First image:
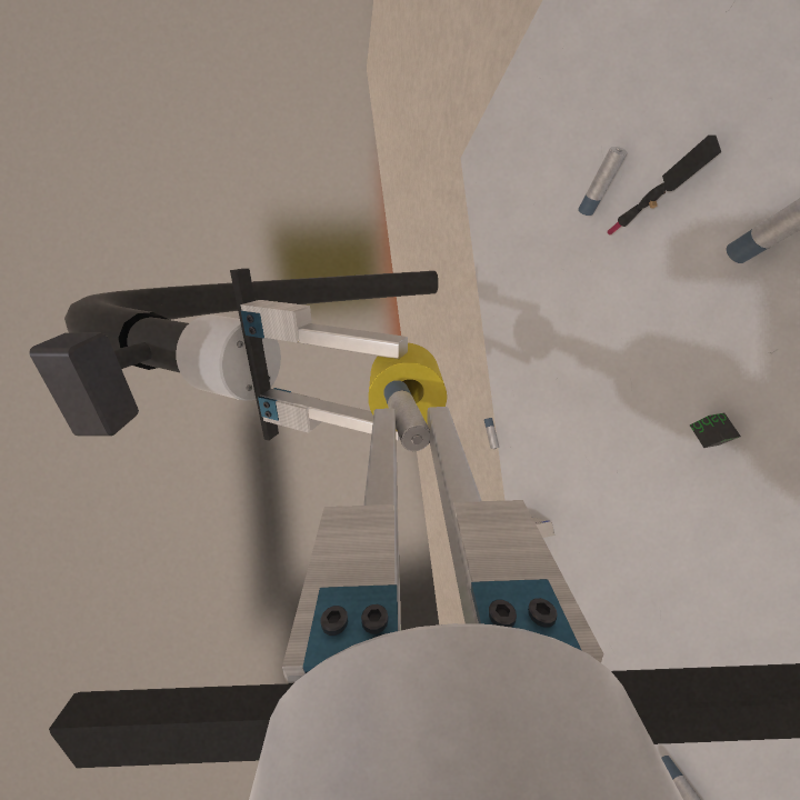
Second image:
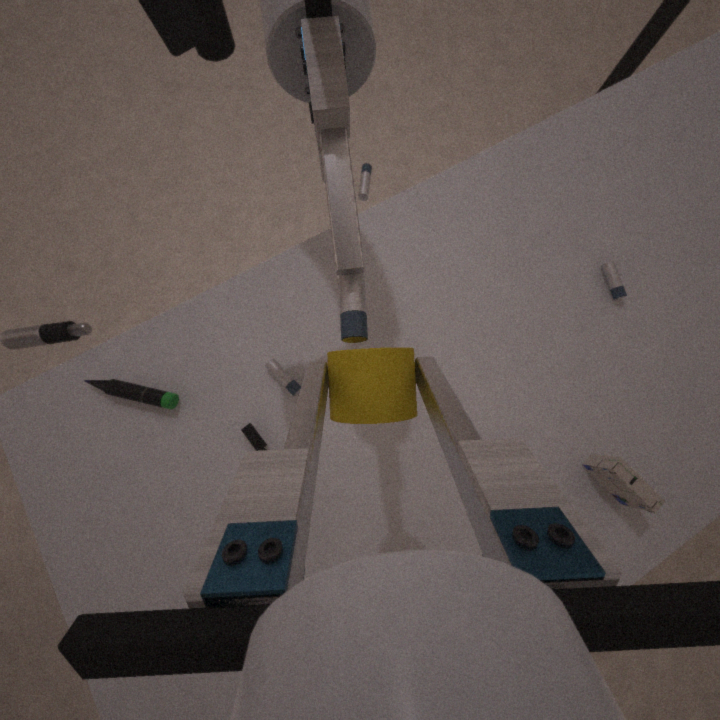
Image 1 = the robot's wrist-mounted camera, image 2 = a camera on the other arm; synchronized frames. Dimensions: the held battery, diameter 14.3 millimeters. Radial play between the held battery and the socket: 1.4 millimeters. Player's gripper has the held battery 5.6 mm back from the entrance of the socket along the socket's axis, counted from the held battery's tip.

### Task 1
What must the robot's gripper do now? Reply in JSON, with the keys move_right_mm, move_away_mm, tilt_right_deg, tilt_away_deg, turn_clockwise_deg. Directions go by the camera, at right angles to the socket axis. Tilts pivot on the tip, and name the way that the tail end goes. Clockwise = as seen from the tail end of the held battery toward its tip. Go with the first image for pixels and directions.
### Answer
{"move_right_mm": 8.1, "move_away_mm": 4.3, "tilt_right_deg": -10, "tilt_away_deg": -1, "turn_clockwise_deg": 0}
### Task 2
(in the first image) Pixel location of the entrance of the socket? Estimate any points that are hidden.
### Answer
x=409, y=392
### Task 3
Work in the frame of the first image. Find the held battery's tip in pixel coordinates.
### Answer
x=395, y=391
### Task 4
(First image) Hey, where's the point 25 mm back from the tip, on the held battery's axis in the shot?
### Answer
x=404, y=412
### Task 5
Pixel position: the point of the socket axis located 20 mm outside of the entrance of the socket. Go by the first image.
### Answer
x=411, y=408
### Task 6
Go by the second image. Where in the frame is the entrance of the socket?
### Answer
x=361, y=351
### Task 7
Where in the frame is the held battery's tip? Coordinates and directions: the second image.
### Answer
x=354, y=340
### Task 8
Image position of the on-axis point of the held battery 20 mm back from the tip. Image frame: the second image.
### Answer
x=352, y=304
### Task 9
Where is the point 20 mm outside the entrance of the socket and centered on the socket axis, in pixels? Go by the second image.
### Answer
x=359, y=315
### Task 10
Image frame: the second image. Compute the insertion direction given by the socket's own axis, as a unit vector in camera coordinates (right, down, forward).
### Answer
[0.05, 1.00, -0.02]
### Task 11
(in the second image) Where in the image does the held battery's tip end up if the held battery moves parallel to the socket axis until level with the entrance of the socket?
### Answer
x=355, y=350
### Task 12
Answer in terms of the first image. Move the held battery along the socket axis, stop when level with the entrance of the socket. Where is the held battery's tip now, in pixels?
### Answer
x=395, y=387
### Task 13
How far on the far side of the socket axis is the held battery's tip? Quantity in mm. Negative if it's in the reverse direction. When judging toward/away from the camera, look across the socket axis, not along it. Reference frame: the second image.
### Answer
-8.4
